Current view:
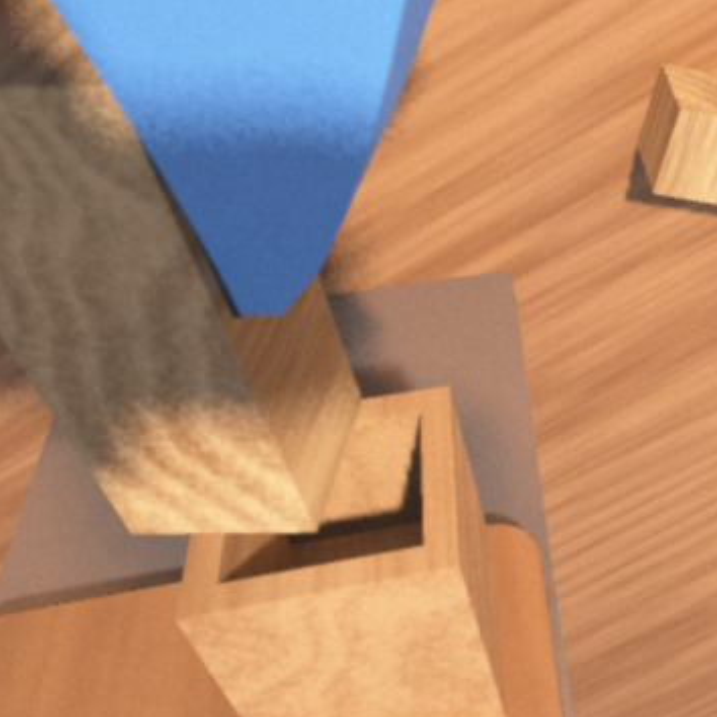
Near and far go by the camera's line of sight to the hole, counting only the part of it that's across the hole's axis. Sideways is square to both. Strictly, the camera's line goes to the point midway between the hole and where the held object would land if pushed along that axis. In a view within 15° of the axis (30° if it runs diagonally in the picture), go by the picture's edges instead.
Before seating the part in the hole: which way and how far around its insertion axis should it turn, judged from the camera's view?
counterclockwise 13°

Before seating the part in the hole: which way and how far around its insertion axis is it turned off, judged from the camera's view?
clockwise 13°

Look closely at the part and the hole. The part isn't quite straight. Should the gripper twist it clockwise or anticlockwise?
anticlockwise

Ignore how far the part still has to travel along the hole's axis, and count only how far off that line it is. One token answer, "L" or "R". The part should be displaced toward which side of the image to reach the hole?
R

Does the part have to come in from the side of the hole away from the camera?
No

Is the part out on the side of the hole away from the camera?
No

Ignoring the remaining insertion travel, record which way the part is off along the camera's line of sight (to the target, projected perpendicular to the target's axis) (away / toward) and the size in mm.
Toward, 3.2 mm
